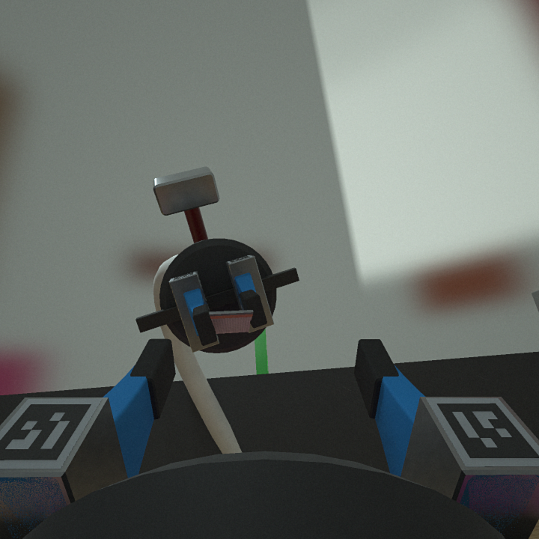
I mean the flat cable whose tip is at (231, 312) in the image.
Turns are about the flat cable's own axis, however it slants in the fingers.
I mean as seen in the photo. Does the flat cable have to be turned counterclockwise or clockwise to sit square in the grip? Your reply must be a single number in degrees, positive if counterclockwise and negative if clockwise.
16

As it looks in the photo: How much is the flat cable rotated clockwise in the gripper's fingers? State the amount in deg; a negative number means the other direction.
16

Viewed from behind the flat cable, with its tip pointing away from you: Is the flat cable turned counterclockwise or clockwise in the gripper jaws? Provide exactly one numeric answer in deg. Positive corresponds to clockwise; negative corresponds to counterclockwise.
-16

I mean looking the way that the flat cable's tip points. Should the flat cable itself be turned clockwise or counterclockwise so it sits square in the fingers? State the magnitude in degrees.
16° clockwise
